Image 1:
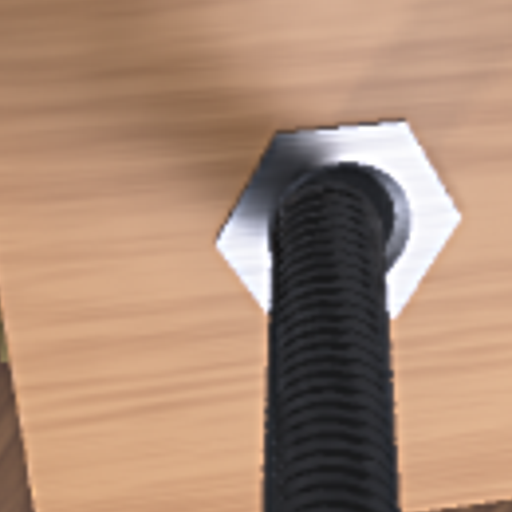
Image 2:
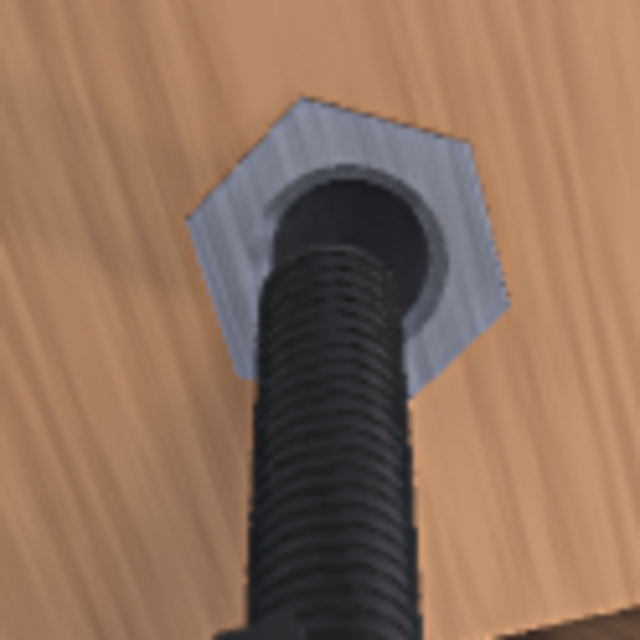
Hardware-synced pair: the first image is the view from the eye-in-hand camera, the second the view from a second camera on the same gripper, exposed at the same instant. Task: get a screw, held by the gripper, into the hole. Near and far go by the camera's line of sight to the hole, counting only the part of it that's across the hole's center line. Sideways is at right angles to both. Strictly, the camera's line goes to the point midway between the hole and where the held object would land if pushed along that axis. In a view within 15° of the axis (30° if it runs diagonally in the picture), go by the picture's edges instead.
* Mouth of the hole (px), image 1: (340, 230)
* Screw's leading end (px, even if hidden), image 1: (327, 228)
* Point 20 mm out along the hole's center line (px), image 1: (374, 306)
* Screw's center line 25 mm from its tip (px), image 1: (329, 330)
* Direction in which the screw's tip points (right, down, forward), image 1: [-0.02, -0.71, 0.70]
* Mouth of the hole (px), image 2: (349, 264)
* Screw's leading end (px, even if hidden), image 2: (330, 304)
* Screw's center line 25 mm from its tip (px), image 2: (331, 436)
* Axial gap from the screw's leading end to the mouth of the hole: 3.6 mm
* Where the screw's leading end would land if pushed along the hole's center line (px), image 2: (332, 293)
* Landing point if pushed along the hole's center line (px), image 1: (322, 216)
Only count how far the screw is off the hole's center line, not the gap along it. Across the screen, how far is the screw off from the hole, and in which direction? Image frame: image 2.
1.2 mm to the left
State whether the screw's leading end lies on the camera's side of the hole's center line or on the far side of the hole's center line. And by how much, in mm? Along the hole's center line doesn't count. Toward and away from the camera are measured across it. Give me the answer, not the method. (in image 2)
3.5 mm to the far side
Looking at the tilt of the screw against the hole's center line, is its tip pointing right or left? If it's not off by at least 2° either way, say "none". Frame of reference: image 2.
Left
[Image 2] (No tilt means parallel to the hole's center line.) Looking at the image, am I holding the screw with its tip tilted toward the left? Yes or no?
Yes
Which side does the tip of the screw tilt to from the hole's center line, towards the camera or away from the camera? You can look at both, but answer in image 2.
Towards
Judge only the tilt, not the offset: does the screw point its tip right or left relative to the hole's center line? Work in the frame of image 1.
Right
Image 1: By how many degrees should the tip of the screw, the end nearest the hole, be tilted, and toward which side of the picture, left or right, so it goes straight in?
11.8° to the left
